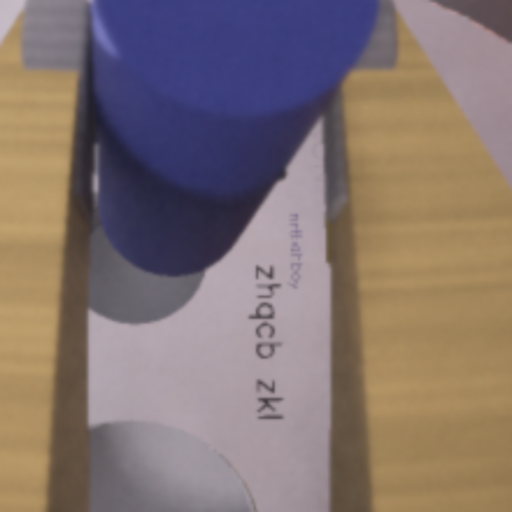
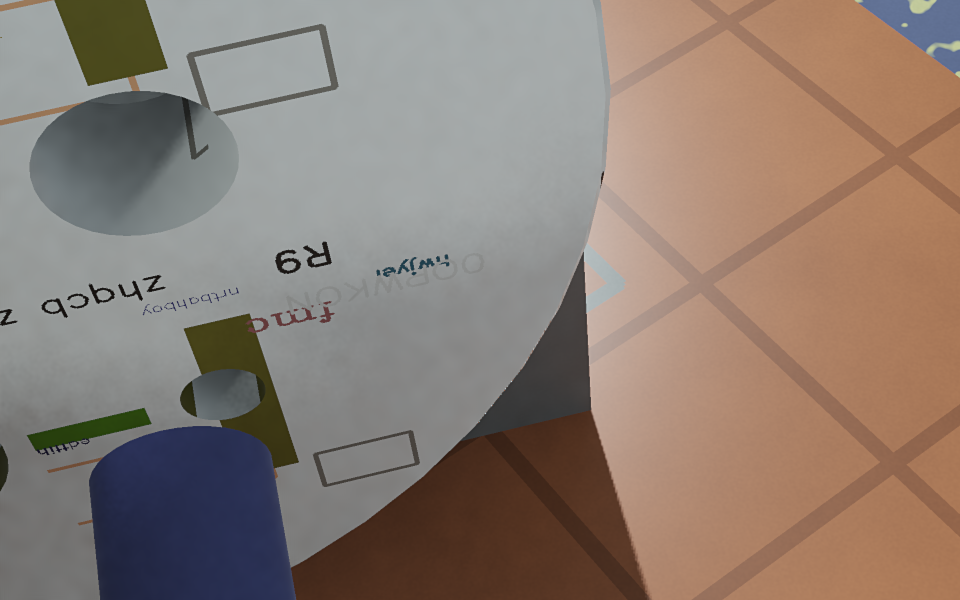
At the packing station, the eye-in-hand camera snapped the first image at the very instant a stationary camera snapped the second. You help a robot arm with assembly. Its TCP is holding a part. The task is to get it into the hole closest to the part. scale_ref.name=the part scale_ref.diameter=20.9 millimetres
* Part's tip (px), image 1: x=172, y=203
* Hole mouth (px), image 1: x=134, y=252
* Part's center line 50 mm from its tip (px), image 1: x=205, y=90
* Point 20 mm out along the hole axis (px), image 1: x=129, y=231
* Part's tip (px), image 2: x=181, y=474
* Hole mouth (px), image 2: x=136, y=166
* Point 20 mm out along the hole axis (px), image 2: x=151, y=285
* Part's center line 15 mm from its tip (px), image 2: x=197, y=592
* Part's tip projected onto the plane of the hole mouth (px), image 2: x=146, y=203
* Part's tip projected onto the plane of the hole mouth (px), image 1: x=174, y=255

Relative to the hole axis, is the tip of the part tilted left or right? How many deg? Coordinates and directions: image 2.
Left, 0.3°

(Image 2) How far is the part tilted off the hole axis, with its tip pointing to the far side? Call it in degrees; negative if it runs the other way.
-3.8

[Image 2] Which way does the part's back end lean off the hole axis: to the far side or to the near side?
Far side

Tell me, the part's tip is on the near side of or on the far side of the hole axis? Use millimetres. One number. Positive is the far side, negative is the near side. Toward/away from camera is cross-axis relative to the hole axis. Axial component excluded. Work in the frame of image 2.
+7

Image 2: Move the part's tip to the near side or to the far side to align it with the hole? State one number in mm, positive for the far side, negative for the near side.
-7

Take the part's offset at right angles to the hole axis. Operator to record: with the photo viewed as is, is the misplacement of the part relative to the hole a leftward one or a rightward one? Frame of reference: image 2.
Rightward

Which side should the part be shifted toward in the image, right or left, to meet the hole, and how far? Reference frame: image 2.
Left, 1 mm

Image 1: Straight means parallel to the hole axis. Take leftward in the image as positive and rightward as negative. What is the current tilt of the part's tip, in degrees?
3.8°

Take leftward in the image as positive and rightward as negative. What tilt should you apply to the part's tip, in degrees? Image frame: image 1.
-3.8°
